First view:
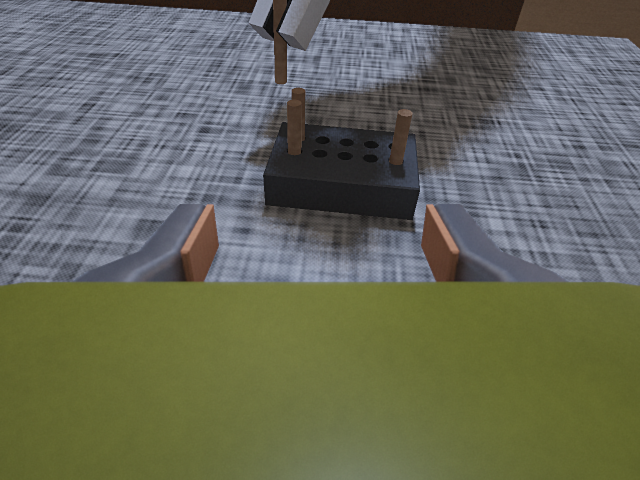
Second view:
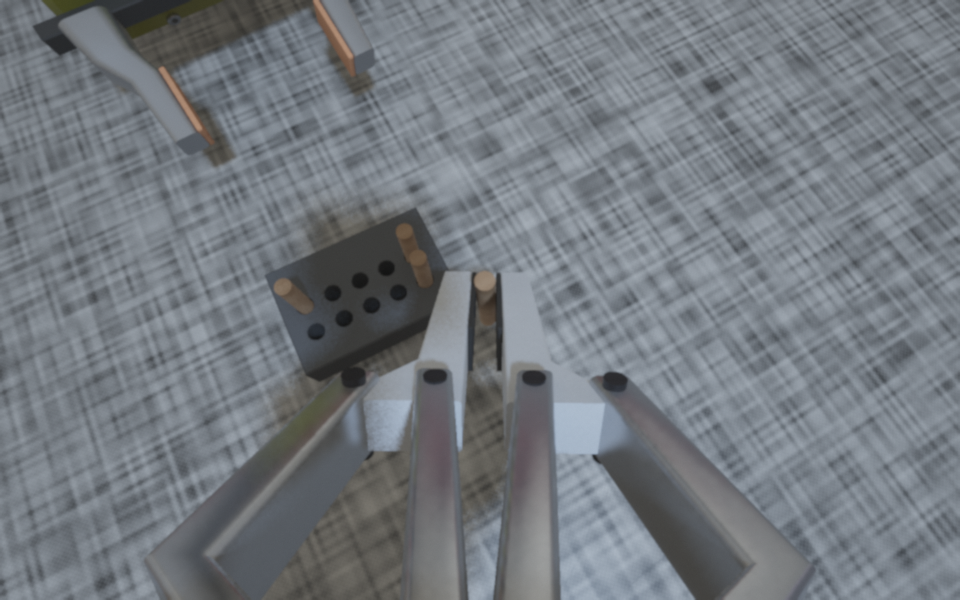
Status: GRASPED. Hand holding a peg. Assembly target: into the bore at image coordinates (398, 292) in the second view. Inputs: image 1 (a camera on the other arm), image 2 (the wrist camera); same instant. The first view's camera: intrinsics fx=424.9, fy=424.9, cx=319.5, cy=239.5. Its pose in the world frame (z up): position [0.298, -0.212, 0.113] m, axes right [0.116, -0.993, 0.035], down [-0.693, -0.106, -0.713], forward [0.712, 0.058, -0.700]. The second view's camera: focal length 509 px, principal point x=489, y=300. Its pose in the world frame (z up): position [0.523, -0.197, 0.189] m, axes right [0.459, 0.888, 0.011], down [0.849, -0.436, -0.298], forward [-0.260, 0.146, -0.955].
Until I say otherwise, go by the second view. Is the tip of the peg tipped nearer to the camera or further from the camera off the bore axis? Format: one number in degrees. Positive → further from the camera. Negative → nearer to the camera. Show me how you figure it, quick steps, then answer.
If it were straight, the peg would be seen about 15° from end-on
It's seen about 16° from end-on
Its back end leans 16 - 15 = 1° further from the camera, so its tip points nearer to the camera
Answer: -1

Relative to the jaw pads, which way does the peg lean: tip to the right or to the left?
right

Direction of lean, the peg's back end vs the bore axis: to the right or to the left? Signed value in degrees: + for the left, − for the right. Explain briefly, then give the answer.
Tip at x=488, y=317
30 mm back along its center line: x=485, y=287
If it were straight, that would be at x=489, y=288
The difference has a component of 3.1 px to the left
At about 3.66 px/mm, that's 3.1 / 3.66 = 0.8 mm
Its back end leans asin(0.8 / 30) = 2° that way, so its tip points to the right
Answer: 2

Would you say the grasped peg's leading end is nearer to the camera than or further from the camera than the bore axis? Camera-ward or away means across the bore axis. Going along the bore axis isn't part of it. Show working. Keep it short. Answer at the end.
The second view: tip at x=488, y=317, bore at x=398, y=292
The first view: tip at x=280, y=81, bore at x=322, y=139
Let g be the gap along the axis, d the offset away from the second view's camera, and s the offset to the right in the second view
s ≈ 27.2 mm
In the second view it looks -20.3 mm out along the axis: 0.35 g + 0.92 d - 0.2 s = -20.3
In the first view it looks 25.0 mm out along the axis: 0.86 g - 0.5 d + 0.15 s = 25.0
Solving: g = 12.2 mm, d = -20.8 mm
Answer: nearer
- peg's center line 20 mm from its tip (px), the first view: x=280, y=36
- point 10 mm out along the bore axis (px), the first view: x=323, y=118
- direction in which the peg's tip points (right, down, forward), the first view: [-0.06, 0.69, 0.72]
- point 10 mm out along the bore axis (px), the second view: x=393, y=283
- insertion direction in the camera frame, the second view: [-0.01, 0.30, 0.95]
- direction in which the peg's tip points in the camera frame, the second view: [0.02, 0.31, 0.95]
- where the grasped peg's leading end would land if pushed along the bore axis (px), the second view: x=487, y=327
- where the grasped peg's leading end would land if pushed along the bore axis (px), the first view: x=281, y=106

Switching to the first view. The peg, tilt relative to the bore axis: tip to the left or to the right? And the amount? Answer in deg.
left, 1°

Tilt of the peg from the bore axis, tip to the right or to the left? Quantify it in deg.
left, 1°

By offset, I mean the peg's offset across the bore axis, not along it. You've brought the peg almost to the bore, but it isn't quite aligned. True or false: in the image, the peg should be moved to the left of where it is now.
False
